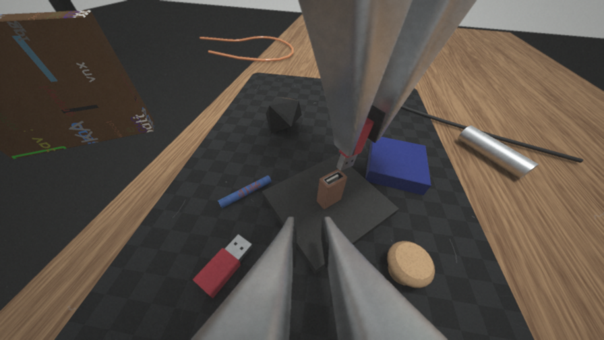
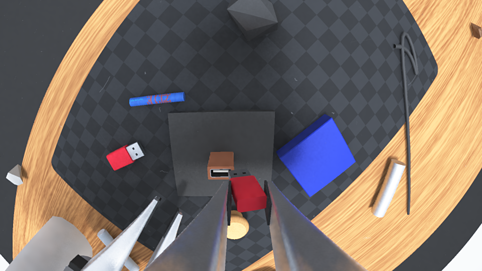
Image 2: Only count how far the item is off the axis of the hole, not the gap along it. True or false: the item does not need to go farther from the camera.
False
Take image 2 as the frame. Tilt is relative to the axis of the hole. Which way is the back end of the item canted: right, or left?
It's canted right.
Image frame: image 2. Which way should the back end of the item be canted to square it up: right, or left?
It should be canted left.
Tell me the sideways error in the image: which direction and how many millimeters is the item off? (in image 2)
Right, 10.5 mm
